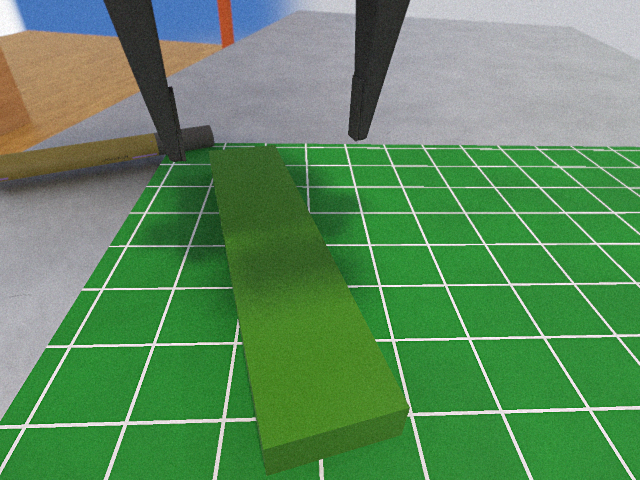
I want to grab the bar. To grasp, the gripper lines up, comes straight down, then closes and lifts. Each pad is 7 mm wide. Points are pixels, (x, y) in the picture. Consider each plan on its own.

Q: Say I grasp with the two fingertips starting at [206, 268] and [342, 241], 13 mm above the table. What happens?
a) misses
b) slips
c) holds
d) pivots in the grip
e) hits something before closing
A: c

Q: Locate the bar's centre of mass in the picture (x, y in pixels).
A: [272, 244]

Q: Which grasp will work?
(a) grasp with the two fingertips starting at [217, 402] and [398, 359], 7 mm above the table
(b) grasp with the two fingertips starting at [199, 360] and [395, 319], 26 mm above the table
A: (a)

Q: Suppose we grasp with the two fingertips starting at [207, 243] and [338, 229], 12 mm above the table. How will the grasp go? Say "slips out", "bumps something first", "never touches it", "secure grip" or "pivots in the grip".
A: secure grip

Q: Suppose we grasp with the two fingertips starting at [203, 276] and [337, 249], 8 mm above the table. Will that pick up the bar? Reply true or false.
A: true

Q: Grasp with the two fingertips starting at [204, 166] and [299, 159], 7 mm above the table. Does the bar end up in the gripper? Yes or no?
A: Yes

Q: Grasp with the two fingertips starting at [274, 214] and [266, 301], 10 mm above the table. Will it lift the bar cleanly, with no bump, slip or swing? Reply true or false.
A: false
